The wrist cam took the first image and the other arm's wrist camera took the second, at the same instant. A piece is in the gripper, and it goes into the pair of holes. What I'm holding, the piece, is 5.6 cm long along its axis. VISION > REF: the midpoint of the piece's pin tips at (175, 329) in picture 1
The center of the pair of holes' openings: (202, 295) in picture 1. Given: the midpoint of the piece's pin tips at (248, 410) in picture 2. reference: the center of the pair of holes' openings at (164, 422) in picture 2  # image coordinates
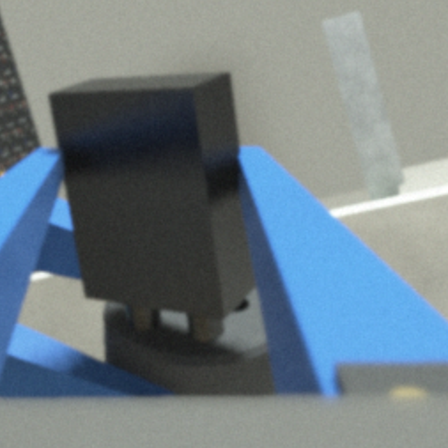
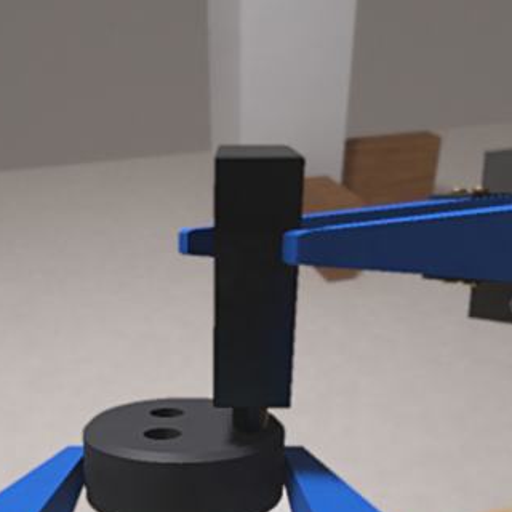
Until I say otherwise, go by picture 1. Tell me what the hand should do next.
Tilt the piece's tail end 8 degrees right and 4 degrees towards the camera, pivoting on its leading end. Roll it 2 degrees counterclockwise, as seen from its tail end. Move the piece 6 mm right and 18 mm away from the camera. Then slide it straight in.
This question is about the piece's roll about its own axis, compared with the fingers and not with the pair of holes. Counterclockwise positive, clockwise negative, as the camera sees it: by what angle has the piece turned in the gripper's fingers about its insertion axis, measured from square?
-31°
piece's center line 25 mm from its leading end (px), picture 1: (159, 222)
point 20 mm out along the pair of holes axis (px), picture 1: (203, 220)
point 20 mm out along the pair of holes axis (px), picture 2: (163, 334)
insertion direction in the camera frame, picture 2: [0.00, 0.97, 0.26]
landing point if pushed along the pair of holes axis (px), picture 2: (248, 418)
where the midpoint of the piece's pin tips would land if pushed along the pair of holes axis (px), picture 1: (175, 336)
